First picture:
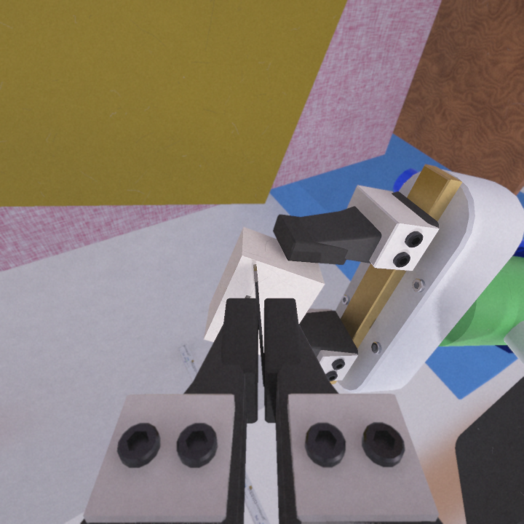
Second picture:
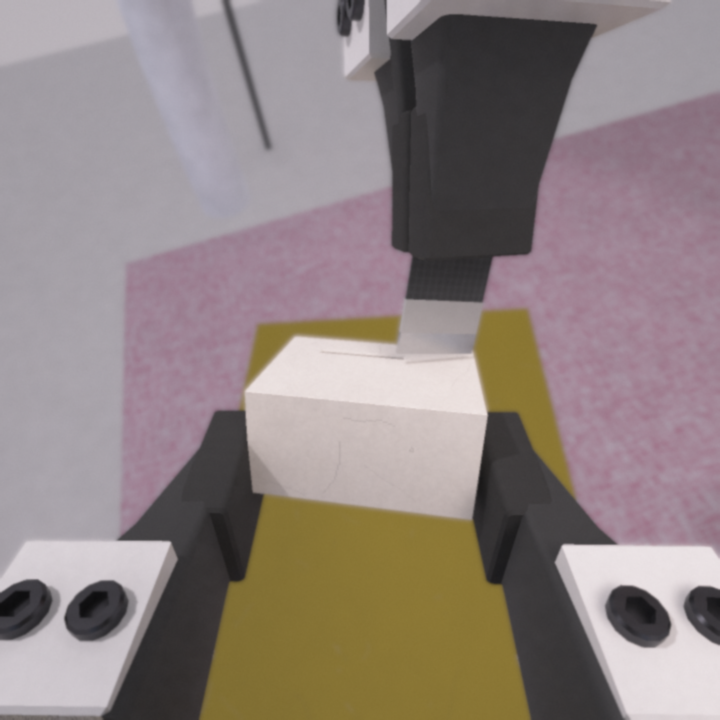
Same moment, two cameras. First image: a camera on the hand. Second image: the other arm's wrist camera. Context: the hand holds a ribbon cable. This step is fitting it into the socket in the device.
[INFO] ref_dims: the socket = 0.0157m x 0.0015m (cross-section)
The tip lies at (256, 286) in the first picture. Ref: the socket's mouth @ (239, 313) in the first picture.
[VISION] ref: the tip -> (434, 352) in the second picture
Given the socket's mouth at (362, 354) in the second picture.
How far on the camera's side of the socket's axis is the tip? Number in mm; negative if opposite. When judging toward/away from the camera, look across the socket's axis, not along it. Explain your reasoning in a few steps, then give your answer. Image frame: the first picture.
The first picture: tip at (256, 286), socket at (239, 313)
The second picture: tip at (434, 352), socket at (362, 354)
Let g be the gap along the axis, d the offset away from the first picture's camera, and s the offset to the right in the first picture
s ≈ 5.1 mm
In the first picture it looks -8.5 mm out along the axis: 0.66 g + 0.75 d - 0.03 s = -8.5
In the second picture it looks 0.7 mm out along the axis: 0.94 g - 0.08 d - 0.34 s = 0.7
Solving: g = 1.5 mm, d = -12.5 mm
=> 12.5
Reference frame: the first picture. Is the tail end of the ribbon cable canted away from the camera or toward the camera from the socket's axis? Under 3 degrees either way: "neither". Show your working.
If it were straight, the ribbon cable would be seen about 37° from end-on
It's seen about 32° from end-on
Its tail end leans 37 - 32 = 5° toward the camera, so its tip points away from the camera
=> toward
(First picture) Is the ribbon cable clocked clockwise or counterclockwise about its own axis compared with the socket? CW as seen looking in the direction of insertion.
counterclockwise
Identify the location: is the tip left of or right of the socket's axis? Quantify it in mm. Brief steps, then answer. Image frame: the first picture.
Tip at (256, 286), socket at (239, 313)
Gap along the axis ≈ 1.6 mm
Pushed straight in, it lands at (256, 283)
Its miss has a component of 15.9 px right
Scale that way ≈ 3.15 px/mm
Offset = 15.9 / 3.15 = 5.0 mm
=> 5.0 mm right
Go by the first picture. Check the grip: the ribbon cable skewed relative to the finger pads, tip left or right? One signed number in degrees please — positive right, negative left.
-3
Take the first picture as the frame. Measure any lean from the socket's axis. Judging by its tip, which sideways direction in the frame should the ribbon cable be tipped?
Right
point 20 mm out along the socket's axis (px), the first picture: (237, 361)
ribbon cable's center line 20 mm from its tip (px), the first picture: (259, 328)
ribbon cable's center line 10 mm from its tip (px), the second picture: (444, 300)
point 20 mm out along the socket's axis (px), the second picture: (366, 247)
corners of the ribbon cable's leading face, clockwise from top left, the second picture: (395, 351), (469, 352), (471, 354), (397, 353)
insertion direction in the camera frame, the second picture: [-0.03, 0.93, 0.36]
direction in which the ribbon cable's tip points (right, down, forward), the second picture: [-0.12, 0.92, 0.38]
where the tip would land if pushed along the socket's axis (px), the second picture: (433, 360)
